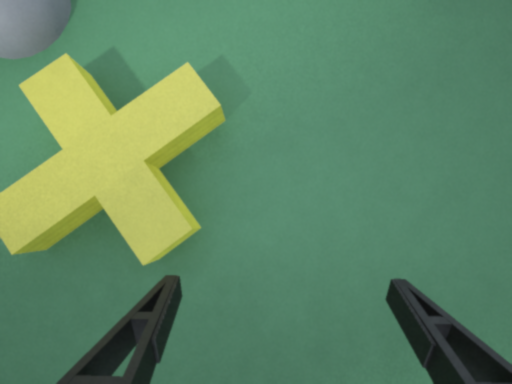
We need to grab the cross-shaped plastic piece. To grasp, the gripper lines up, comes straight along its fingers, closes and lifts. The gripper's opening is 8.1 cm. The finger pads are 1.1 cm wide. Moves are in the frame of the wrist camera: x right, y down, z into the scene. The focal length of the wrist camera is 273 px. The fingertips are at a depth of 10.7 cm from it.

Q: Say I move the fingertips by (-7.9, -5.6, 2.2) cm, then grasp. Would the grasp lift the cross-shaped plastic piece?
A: Yes

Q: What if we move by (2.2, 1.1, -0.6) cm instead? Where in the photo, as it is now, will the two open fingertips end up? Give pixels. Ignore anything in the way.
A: (236, 321) and (455, 324)
